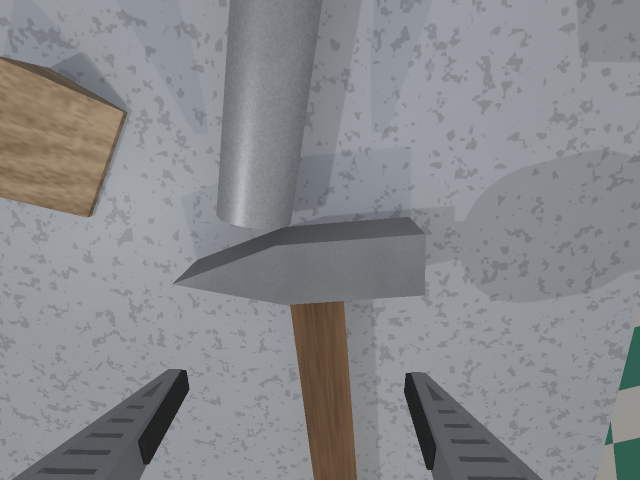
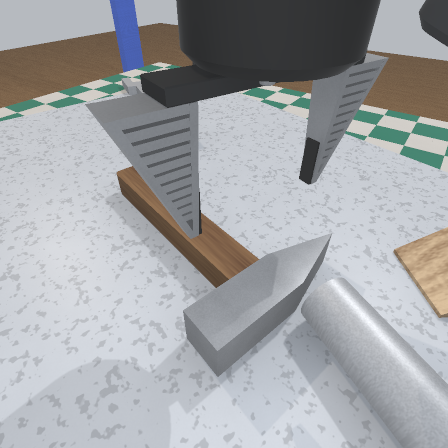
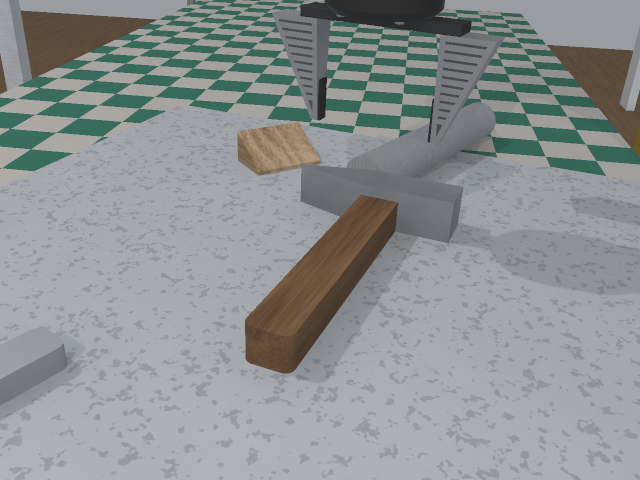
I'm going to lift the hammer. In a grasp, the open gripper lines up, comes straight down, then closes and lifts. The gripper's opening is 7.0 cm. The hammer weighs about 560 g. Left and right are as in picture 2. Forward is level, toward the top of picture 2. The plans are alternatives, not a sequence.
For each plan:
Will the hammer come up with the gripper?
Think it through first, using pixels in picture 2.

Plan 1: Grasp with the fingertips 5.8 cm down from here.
Open fingertips: (202, 302) and (288, 253)
Their height above the table: 0.9 cm
Way in: clear.
The fingers overlap it by 1.2 cm from their tips.
Width at the pads: 2.4 cm
Once gripped, the pads press on it head-on.
Weight: about 560 g
Center of mass: (251, 289), 1.2 cm horizontally from the middle of where it's gripped
The pads can hold that.
Answer: Yes.

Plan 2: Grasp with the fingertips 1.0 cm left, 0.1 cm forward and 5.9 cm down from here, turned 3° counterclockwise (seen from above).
Open fingertips: (187, 303) and (272, 251)
Their height above the table: 0.8 cm
Way in: clear.
The fingers overlap it by 1.3 cm from their tips.
Width at the pads: 2.4 cm
Once gripped, the pads press on it head-on.
Weight: about 560 g
Center of mass: (251, 289), 1.8 cm horizontally from the middle of where it's gripped
The pads can hold that.
Answer: Yes.

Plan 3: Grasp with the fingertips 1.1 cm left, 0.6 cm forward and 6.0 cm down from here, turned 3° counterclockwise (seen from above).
Open fingertips: (186, 298) and (268, 247)
Their height above the table: 0.7 cm
Way in: clear.
The fingers overlap it by 1.4 cm from their tips.
Width at the pads: 2.4 cm
Once gripped, the pads press on it head-on.
Weight: about 560 g
Center of mass: (251, 289), 2.3 cm horizontally from the middle of where it's gripped
The pads can hold that.
Answer: Yes.
